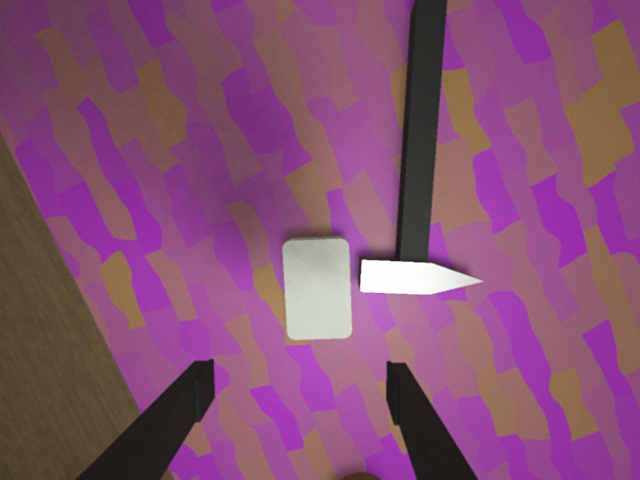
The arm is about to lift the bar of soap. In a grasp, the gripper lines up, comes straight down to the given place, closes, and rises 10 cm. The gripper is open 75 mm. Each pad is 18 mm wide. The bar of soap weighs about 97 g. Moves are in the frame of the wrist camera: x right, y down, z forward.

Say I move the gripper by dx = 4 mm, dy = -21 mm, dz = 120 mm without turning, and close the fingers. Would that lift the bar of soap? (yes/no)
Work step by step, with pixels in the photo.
Open fingertips: (270, 287) and (359, 287)
Their height above the table: 28 mm
Way in: clear.
Between the pads: nothing. They close 3 mm short of it.
Answer: no

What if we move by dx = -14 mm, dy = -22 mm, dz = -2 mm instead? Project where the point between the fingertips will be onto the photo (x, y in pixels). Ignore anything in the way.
(268, 329)

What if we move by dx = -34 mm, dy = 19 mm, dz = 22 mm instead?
(235, 396)

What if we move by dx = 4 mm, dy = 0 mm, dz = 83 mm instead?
(313, 324)

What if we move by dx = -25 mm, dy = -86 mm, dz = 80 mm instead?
(272, 204)

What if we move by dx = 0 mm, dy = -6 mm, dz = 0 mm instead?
(299, 365)

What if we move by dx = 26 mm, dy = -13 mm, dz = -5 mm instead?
(360, 352)

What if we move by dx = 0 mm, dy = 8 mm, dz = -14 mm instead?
(297, 417)

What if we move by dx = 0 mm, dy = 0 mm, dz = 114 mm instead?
(309, 314)
